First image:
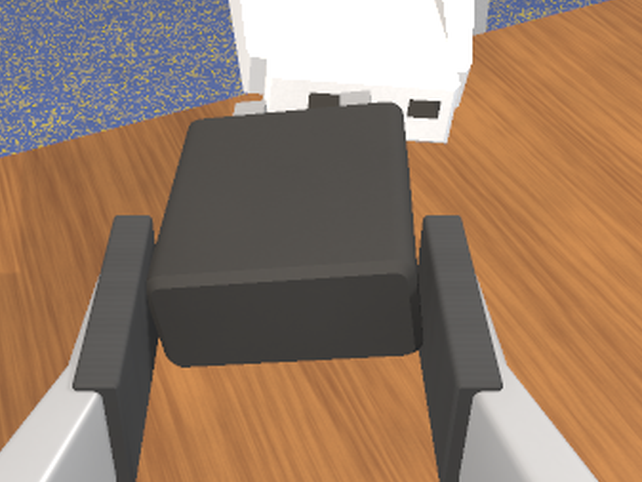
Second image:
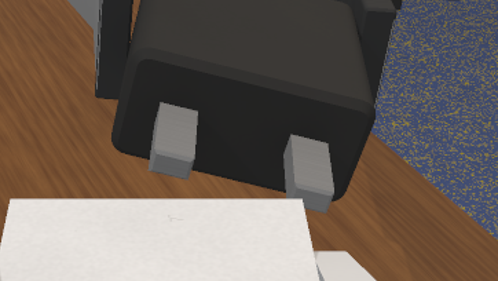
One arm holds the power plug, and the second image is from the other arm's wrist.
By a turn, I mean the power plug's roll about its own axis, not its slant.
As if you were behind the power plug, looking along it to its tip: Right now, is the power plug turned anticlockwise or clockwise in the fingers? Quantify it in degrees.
Anticlockwise, 9°
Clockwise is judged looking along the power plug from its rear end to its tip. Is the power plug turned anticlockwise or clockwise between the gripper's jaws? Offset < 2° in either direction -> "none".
Anticlockwise
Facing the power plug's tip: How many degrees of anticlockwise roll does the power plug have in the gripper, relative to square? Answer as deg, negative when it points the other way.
-9
